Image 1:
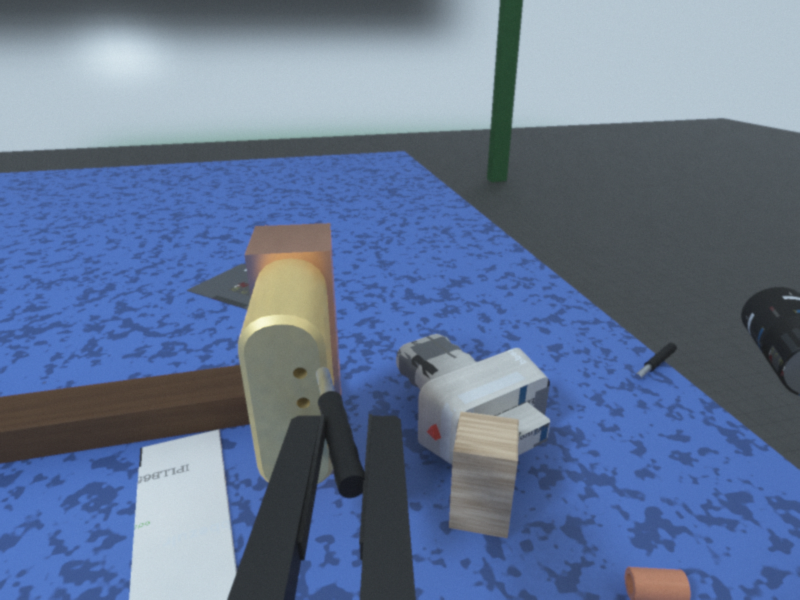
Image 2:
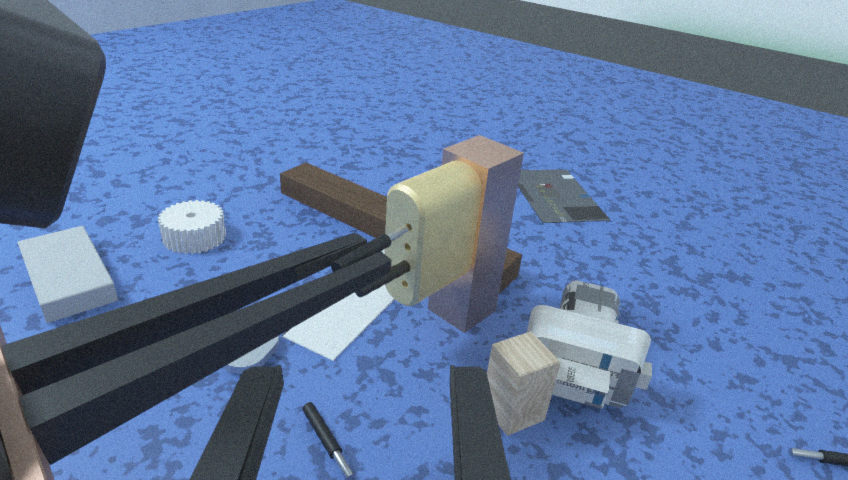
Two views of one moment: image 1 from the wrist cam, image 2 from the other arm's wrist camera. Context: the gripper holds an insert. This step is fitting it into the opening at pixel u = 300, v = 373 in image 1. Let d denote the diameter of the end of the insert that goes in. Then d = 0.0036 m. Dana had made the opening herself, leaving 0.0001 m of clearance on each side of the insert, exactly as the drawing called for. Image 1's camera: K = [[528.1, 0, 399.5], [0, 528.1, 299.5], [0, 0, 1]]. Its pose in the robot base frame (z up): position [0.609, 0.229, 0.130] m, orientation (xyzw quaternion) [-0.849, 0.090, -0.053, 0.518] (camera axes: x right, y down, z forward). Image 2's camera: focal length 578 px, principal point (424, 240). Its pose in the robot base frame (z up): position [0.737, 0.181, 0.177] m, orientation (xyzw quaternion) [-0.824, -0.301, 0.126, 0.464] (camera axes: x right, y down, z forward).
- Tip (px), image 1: (322, 373)
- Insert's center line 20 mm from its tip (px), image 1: (334, 418)
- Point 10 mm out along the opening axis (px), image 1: (298, 395)
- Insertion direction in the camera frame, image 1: [-0.12, -0.45, 0.88]
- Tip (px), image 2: (405, 229)
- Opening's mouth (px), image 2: (408, 227)
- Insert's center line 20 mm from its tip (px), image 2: (374, 246)
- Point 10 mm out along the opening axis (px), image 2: (392, 235)
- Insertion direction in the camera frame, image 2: [0.68, -0.35, 0.64]
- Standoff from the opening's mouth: 10 mm
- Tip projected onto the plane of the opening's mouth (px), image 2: (420, 221)
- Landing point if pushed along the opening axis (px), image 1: (323, 352)
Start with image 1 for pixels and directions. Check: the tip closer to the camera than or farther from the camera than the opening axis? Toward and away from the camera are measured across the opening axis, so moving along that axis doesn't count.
Closer
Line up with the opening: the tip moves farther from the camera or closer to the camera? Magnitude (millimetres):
7 mm farther
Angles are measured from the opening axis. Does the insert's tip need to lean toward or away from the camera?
It needs to lean toward the camera.
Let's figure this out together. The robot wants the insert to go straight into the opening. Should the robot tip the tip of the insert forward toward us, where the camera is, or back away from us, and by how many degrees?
Forward toward us, 4.8 degrees.
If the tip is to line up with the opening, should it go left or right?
Left
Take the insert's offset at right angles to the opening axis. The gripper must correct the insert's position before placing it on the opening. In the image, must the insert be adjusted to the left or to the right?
To the left
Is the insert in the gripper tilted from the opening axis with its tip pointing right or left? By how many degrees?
8.0 degrees left
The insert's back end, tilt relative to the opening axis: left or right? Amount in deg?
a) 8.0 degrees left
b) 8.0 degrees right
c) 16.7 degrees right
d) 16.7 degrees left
b
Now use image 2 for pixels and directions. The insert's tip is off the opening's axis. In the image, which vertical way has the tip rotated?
Up
